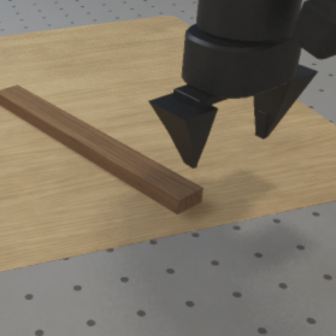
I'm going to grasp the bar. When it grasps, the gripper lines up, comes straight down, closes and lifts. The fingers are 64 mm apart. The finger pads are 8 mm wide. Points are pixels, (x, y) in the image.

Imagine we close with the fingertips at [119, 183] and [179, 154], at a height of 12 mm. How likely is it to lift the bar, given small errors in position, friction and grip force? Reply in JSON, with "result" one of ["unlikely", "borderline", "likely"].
{"result": "borderline"}
